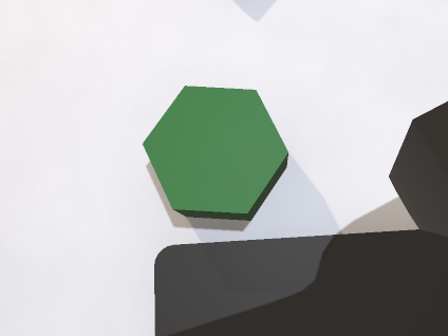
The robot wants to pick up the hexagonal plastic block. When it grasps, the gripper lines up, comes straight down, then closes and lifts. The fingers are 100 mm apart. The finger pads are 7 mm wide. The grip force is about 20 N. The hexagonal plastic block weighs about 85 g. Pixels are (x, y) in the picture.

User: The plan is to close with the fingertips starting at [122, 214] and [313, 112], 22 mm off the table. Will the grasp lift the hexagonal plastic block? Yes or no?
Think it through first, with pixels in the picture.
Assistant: Way in: clear.
The fingers overlap it by 13 mm from their tips.
Width at the pads: 55 mm
Once gripped, the pads press on it head-on.
Weight: about 85 g
Center of mass: [219, 156], 4 mm horizontally from the middle of where it's gripped
The pads can hold that.
Answer: Yes
